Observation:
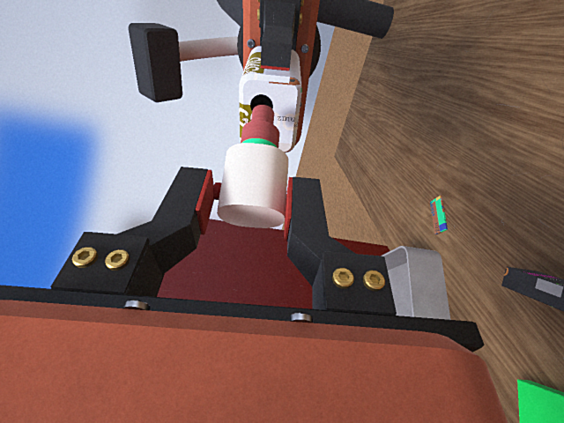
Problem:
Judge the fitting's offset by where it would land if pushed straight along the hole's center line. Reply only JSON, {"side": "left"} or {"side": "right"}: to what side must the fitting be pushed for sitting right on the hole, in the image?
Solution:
{"side": "left"}
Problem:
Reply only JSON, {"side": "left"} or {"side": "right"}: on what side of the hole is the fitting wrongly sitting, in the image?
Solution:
{"side": "right"}
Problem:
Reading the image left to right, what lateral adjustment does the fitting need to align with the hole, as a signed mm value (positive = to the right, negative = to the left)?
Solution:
-1 mm
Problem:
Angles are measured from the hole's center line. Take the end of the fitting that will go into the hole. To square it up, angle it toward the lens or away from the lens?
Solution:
Away from the lens
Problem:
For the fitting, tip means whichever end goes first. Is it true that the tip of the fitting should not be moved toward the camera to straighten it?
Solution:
Yes
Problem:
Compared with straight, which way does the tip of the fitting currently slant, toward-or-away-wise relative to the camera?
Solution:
Toward the camera
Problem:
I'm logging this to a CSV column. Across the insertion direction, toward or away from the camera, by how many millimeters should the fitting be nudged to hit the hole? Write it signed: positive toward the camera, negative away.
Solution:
-2
